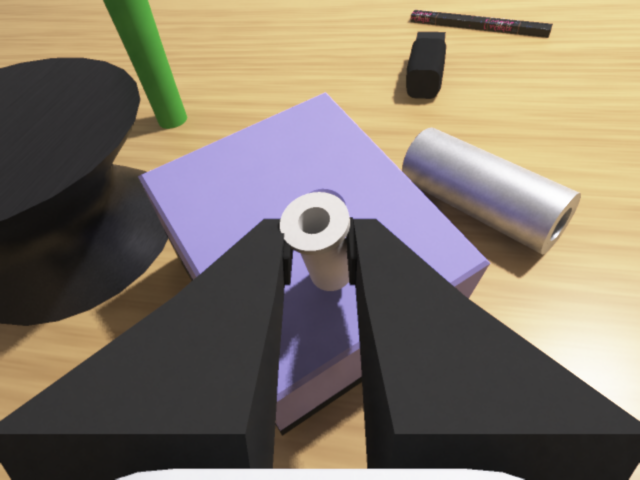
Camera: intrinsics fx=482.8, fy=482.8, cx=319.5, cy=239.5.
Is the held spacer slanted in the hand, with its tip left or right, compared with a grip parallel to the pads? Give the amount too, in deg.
Right, 11°
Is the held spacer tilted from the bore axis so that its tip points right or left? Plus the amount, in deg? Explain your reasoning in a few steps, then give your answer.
Tip at [331, 271]
20 mm back along its center line: [317, 231]
If it were straight, that would be at [333, 230]
The difference has a component of 15.7 px left
At about 4.25 px/mm, that's 15.7 / 4.25 = 3.7 mm
Its rear end leans asin(3.7 / 20) = 11° that way, so its tip points right
=> Right, 11°
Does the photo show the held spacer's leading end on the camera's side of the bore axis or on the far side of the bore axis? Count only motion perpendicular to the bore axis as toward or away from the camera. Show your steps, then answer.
Tip at [331, 271], bore at [323, 206]
Gap along the axis ≈ 5.2 mm
Pushed straight in, it lands at [331, 280]
Its miss has a component of 73.1 px towards the camera
Scale that way ≈ 2.89 px/mm
Offset = 73.1 / 2.89 = 25.3 mm
=> Camera's side
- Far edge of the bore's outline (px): [323, 190]
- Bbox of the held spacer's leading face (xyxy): [310, 252, 353, 291]
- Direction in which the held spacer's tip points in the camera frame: [0.18, 0.52, 0.83]
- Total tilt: 11°
